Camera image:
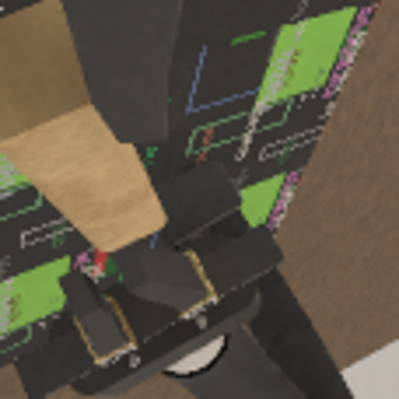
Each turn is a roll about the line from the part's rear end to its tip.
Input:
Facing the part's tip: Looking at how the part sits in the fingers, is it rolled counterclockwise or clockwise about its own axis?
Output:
clockwise
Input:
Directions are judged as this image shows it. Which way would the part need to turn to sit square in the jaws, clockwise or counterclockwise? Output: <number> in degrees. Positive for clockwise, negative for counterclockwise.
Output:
25
